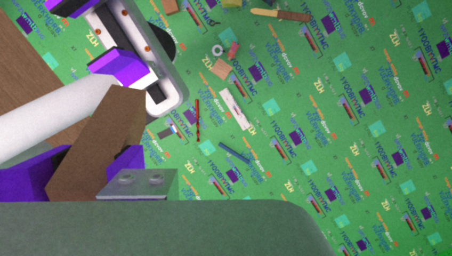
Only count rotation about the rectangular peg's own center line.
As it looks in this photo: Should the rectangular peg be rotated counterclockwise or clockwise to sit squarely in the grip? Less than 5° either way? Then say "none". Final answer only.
counterclockwise
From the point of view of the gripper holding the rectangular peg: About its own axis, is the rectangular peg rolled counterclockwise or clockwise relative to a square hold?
clockwise
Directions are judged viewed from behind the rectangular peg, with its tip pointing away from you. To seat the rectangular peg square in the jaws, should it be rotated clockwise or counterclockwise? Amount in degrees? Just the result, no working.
counterclockwise, 12°
